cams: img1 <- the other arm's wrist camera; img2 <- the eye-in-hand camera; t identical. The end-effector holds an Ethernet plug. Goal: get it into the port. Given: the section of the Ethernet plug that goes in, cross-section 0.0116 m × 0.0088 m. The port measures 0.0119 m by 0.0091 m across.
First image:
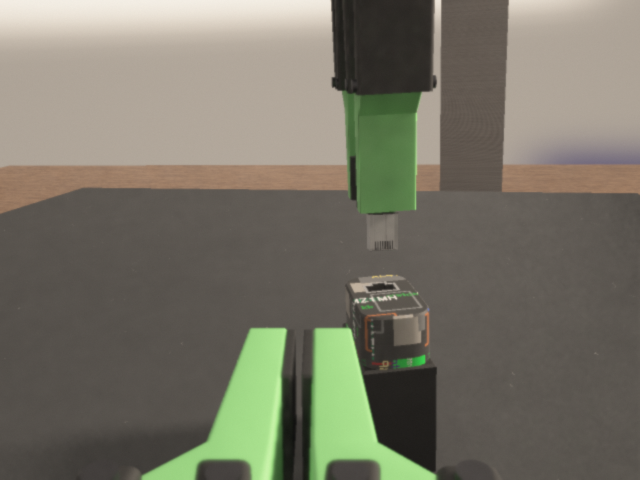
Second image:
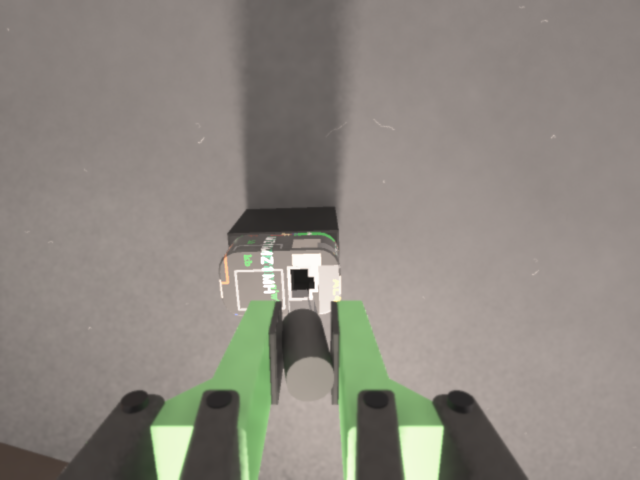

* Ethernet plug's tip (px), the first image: (382, 249)
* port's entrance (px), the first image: (380, 287)
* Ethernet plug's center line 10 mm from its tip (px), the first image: (382, 225)
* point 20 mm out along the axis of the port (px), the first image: (379, 242)
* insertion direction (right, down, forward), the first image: [0.05, 0.96, 0.28]
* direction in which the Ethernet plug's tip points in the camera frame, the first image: [0.03, 0.99, 0.15]
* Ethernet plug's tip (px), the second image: (297, 305)
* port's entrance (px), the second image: (299, 283)
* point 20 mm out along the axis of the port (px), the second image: (297, 306)
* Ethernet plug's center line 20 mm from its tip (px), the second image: (303, 336)
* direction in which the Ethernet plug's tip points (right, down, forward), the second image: [-0.13, -0.32, 0.94]
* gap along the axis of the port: 16.7 mm
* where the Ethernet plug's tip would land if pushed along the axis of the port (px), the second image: (300, 285)
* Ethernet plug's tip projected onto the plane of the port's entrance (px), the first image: (383, 287)

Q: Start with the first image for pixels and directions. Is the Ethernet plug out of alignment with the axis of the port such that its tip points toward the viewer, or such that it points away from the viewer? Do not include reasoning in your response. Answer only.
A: toward

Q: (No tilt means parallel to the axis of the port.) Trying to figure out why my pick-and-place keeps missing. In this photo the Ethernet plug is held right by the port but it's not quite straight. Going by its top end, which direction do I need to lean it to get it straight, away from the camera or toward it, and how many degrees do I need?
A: Toward the camera, 8°

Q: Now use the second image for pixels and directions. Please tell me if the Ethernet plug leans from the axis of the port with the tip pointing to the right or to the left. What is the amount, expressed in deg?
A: 8° left

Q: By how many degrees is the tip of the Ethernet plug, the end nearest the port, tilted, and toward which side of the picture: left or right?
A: 8° to the left

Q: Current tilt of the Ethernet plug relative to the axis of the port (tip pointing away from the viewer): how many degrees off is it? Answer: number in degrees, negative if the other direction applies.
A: -1

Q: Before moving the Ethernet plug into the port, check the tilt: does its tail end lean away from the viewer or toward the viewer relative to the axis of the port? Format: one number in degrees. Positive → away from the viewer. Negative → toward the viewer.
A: 1
